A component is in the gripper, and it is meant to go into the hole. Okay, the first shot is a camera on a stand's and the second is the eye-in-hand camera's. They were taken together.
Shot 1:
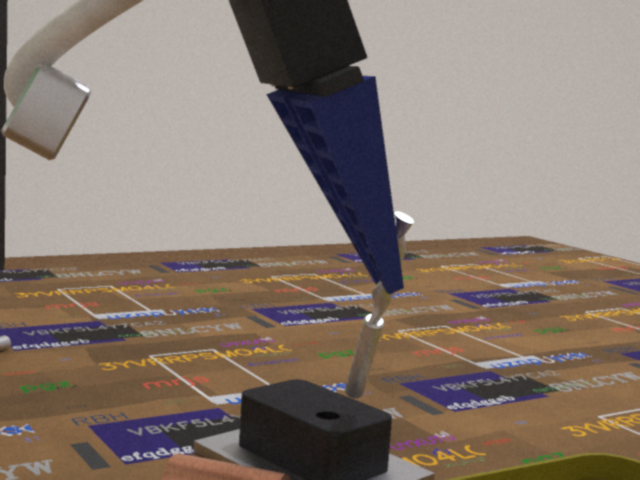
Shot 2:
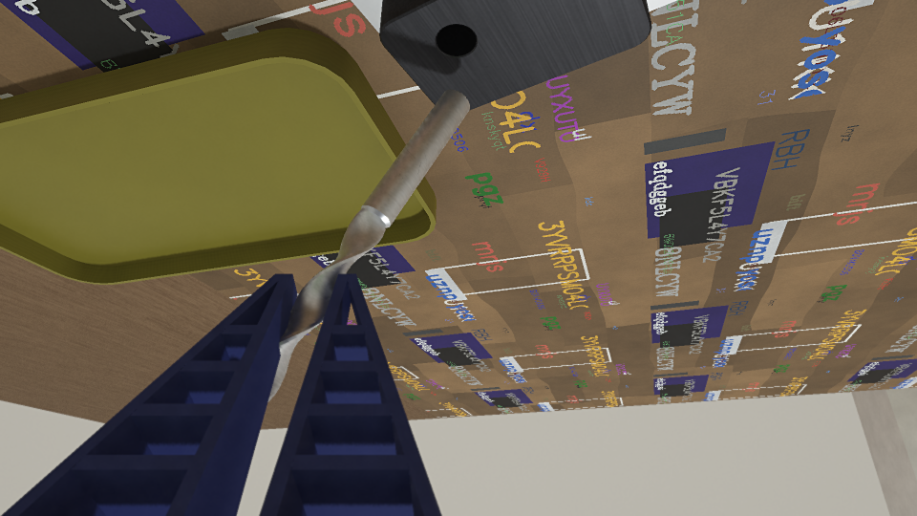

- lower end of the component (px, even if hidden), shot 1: (353, 392)
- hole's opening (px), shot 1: (327, 415)
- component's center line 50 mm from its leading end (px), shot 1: (376, 313)
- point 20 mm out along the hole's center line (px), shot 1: (330, 373)
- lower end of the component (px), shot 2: (458, 99)
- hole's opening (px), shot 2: (456, 41)
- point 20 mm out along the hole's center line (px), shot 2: (456, 94)
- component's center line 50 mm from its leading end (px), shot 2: (366, 229)
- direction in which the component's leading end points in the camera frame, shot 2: [0.47, -0.79, 0.39]
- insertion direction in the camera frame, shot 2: [0.00, -0.89, 0.45]
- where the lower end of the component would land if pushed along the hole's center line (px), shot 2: (458, 72)
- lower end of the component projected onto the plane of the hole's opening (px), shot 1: (352, 414)
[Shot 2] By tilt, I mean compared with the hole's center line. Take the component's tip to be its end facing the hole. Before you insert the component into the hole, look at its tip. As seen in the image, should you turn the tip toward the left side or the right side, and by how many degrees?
The left side, 28 degrees
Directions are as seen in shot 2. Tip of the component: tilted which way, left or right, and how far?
28° to the right
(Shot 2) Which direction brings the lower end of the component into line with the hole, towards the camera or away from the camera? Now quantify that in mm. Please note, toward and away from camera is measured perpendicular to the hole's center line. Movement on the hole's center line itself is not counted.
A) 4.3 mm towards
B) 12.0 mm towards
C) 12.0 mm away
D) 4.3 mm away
B
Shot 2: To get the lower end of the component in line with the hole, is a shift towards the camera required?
yes
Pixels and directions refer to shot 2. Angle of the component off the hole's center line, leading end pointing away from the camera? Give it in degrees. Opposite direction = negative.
-1
